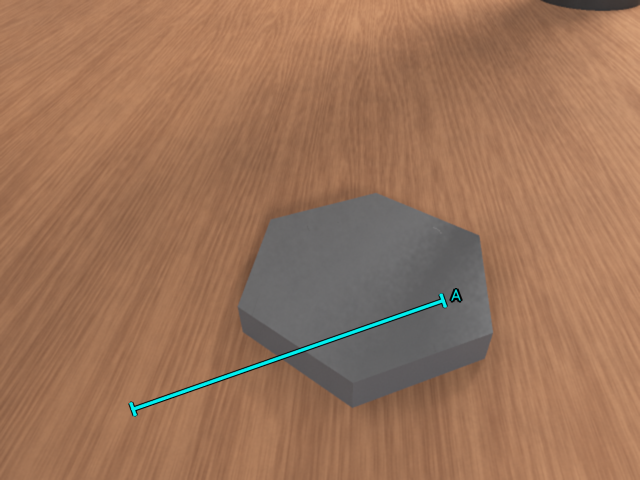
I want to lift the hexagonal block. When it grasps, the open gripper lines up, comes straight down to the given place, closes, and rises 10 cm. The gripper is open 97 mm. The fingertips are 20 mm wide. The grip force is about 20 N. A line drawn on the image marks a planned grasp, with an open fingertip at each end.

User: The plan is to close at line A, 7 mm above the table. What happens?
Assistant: A finger hits the hexagonal block on the way in.
